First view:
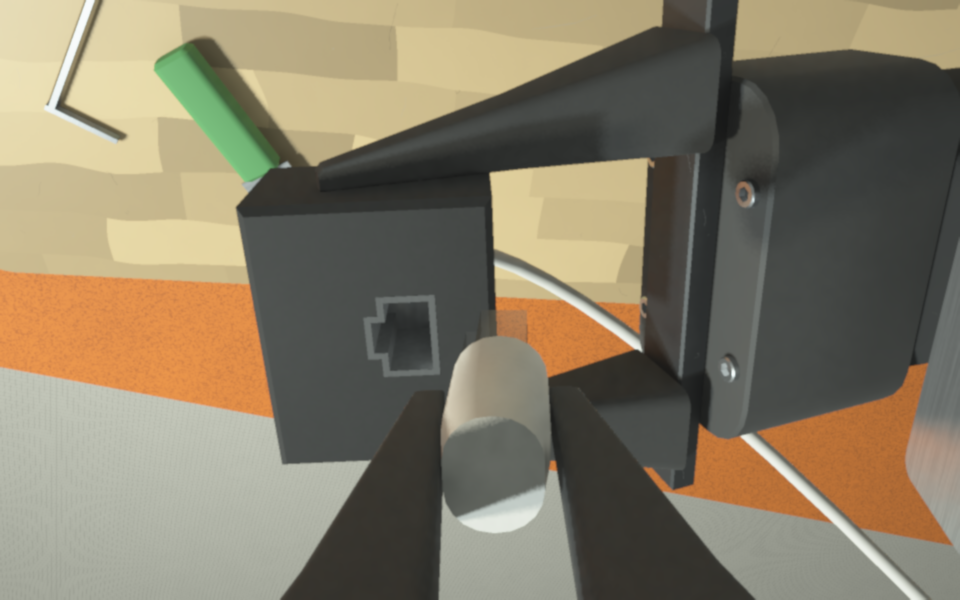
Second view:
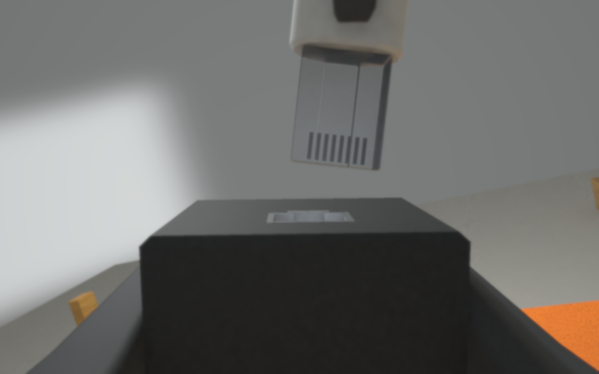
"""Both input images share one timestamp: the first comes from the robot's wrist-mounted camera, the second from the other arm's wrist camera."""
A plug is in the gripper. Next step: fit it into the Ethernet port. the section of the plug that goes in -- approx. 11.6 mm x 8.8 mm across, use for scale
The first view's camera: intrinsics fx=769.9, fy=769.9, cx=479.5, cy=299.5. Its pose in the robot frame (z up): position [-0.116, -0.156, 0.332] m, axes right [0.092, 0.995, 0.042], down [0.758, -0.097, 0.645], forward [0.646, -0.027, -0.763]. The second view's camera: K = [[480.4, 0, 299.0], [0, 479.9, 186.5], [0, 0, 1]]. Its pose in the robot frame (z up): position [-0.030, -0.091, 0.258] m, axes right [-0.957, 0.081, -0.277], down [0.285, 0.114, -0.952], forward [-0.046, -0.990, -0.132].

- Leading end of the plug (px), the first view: [504, 347]
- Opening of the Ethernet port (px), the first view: [408, 336]
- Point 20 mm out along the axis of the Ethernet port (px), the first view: [398, 405]
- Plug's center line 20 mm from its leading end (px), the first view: [499, 407]
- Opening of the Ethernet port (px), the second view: [309, 217]
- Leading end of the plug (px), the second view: [333, 166]
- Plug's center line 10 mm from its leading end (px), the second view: [341, 92]
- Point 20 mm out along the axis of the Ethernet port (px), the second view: [308, 97]
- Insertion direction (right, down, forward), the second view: [0.01, 0.99, 0.11]
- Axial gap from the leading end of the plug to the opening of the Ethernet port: 9.7 mm
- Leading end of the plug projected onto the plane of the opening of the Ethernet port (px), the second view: [333, 236]
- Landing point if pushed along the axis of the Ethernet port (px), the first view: [501, 317]
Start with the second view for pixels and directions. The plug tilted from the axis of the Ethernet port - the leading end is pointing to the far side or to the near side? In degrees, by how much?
5° to the near side
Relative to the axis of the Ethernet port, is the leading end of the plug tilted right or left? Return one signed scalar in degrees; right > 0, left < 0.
-6
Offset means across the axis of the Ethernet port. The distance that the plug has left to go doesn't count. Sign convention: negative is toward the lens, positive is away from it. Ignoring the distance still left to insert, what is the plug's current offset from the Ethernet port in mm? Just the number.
-14.6
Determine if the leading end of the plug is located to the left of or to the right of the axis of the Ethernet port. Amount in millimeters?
3.6 mm right
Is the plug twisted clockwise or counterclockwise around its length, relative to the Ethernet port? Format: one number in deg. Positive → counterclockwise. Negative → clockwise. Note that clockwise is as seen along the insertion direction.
-1
